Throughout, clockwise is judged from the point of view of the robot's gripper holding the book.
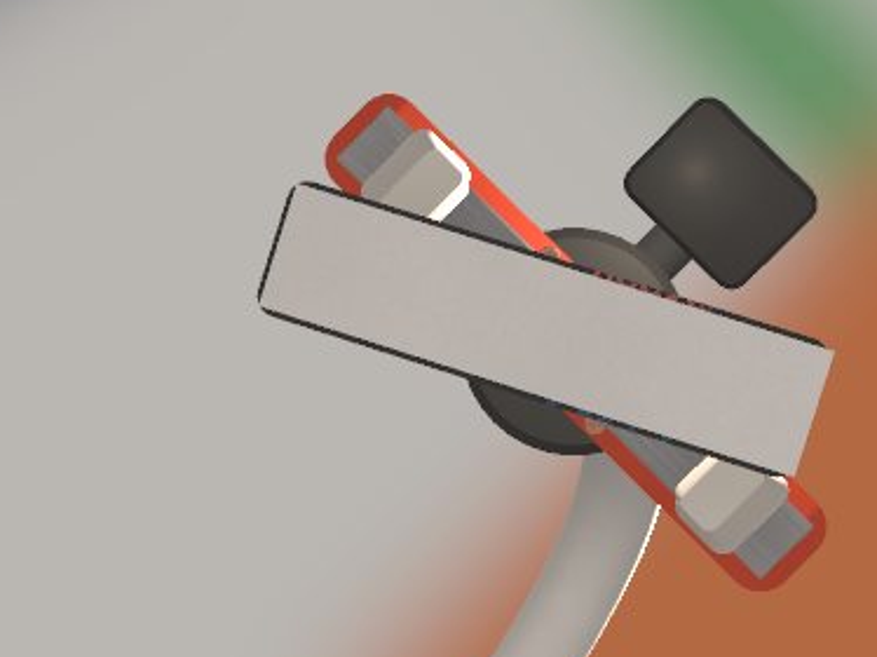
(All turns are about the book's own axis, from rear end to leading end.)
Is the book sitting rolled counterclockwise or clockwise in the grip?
Clockwise
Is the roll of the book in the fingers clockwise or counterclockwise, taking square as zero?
Clockwise
